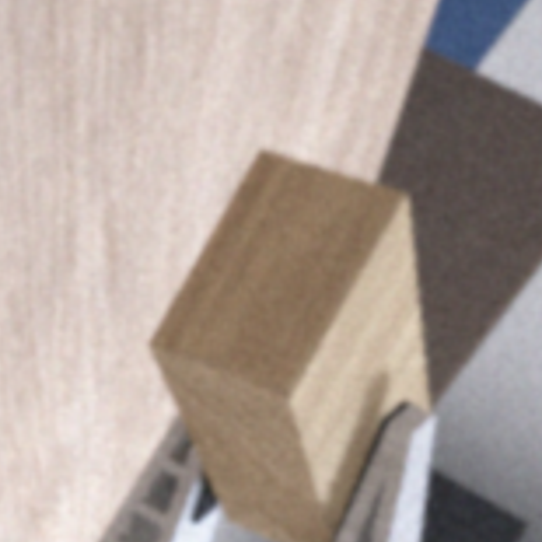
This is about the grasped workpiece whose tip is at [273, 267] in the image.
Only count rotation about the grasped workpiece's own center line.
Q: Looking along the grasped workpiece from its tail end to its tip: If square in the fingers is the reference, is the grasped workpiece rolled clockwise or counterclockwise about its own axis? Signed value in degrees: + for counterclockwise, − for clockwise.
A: -6.7

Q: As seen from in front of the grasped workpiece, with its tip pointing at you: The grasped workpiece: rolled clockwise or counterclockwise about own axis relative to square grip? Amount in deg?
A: 6.7° counterclockwise

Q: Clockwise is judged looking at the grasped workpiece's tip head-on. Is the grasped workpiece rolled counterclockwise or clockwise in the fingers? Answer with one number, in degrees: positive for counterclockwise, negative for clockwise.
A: 6.7
